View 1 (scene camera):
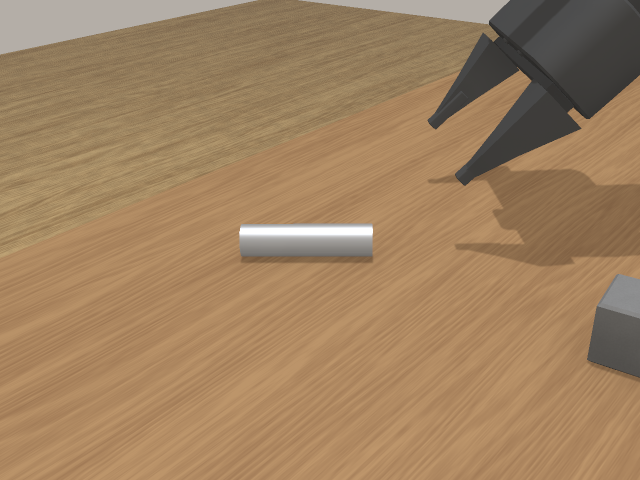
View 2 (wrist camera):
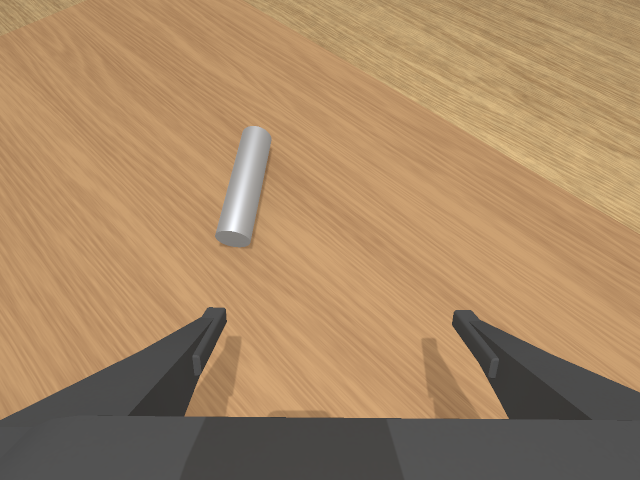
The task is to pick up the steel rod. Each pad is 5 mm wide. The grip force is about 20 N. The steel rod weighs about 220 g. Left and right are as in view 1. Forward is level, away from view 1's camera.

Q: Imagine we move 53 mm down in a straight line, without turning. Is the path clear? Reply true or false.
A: false
